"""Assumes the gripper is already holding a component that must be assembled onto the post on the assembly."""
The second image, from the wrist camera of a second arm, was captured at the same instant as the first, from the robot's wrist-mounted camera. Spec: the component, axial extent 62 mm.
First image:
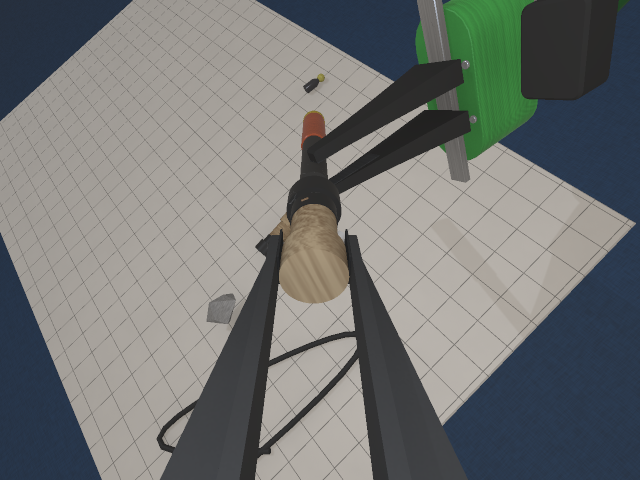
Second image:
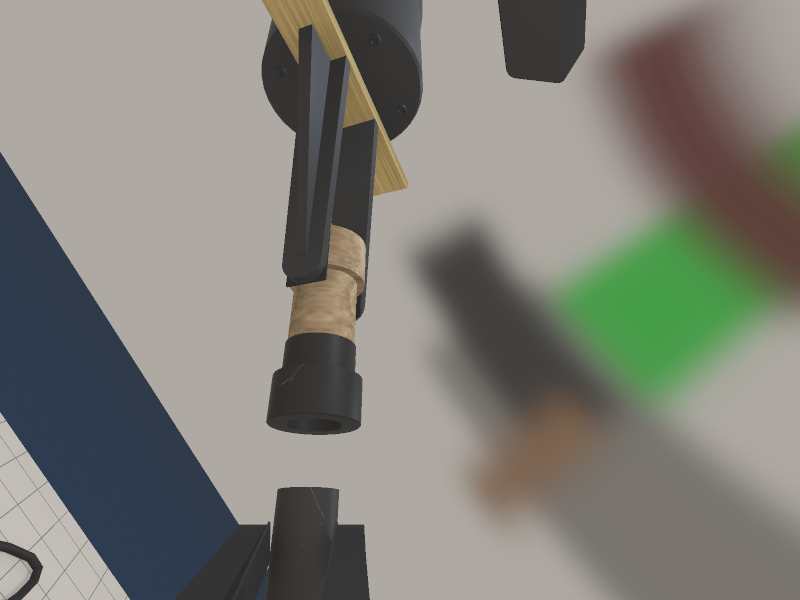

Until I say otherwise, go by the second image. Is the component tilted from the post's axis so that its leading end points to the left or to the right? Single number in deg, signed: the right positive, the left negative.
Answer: 0

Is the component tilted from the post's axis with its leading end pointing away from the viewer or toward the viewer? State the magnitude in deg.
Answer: 0°
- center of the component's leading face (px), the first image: (314, 199)
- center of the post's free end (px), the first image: (313, 185)
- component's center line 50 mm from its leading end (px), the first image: (314, 258)
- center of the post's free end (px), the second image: (308, 490)
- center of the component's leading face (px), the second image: (314, 425)
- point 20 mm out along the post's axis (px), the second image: (315, 414)
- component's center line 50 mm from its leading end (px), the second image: (327, 276)
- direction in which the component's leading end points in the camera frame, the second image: [0.01, 0.88, -0.48]
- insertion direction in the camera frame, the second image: [0.01, 0.88, -0.48]
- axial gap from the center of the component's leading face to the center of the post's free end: 0.0170 m
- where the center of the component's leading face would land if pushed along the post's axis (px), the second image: (308, 490)
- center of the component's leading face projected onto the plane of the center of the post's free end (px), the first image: (313, 185)

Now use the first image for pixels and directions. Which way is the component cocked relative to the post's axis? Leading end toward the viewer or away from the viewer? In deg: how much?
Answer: 0°

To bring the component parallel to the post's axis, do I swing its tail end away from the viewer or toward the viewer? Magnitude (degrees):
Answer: 0°
